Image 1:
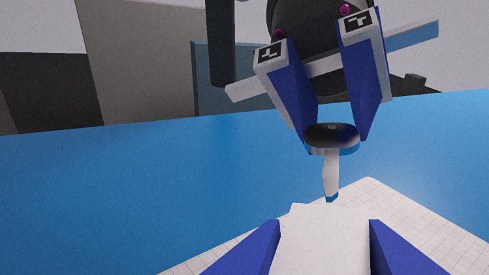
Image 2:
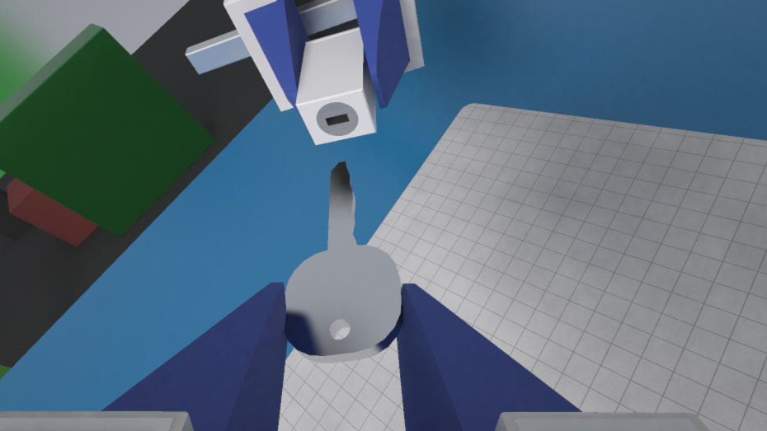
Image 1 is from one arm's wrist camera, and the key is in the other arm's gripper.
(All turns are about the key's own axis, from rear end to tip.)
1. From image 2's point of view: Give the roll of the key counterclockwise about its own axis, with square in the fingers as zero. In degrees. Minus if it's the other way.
+17.2
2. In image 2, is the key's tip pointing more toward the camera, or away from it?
away
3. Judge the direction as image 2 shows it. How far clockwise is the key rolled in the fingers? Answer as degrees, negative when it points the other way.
-17.2
